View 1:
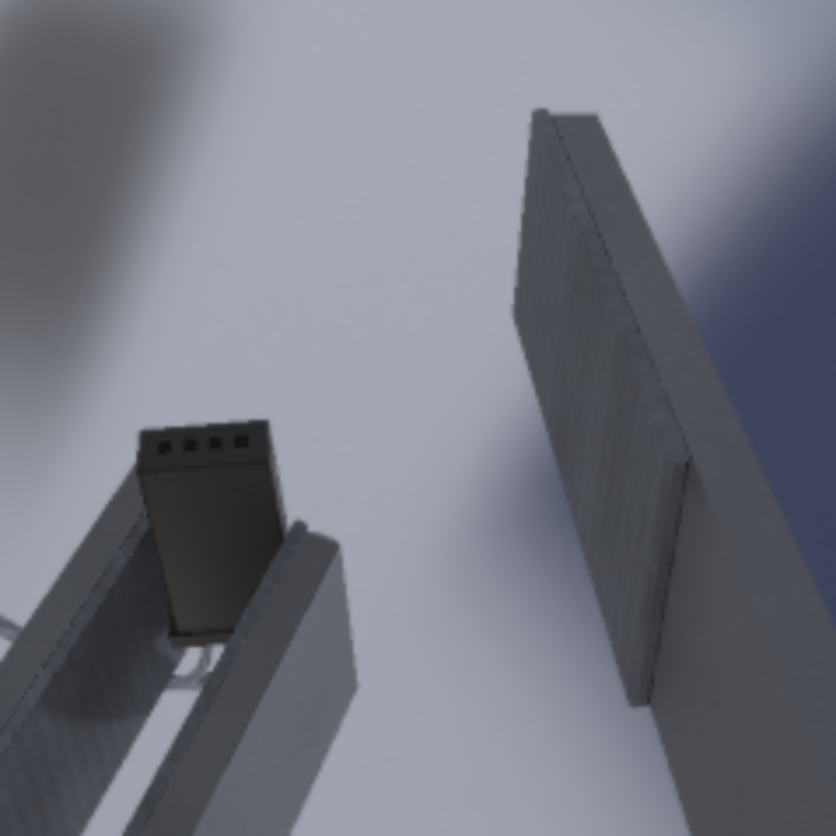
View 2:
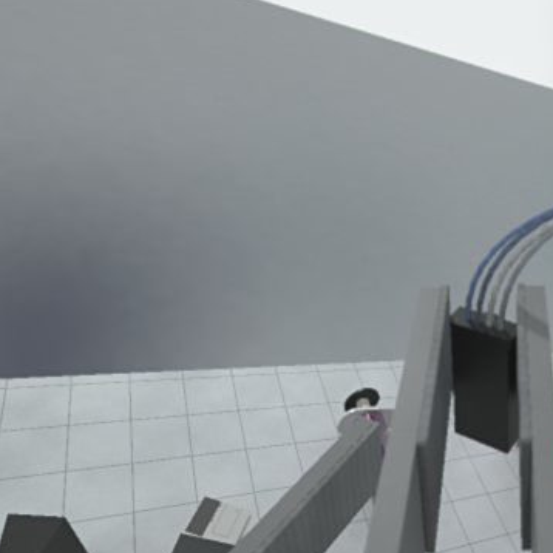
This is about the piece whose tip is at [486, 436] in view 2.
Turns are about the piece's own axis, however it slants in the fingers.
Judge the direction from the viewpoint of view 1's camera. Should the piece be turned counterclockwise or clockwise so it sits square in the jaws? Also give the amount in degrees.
clockwise, 28°
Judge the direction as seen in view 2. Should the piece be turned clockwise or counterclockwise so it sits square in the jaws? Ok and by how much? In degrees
counterclockwise, 28°
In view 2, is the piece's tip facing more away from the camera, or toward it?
away
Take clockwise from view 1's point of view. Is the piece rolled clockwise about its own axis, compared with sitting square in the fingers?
no
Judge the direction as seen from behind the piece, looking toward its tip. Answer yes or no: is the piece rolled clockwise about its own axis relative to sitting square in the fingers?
yes
